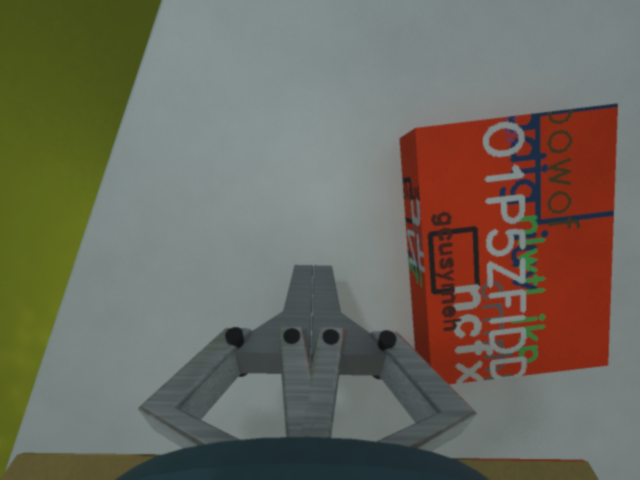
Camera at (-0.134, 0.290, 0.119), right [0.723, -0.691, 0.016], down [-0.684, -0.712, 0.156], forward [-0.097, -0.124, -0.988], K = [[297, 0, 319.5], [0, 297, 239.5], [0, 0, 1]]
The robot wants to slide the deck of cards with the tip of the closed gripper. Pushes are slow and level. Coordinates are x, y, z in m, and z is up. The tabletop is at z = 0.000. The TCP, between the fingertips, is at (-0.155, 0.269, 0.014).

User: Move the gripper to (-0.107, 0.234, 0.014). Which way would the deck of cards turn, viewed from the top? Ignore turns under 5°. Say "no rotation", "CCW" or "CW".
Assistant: no rotation
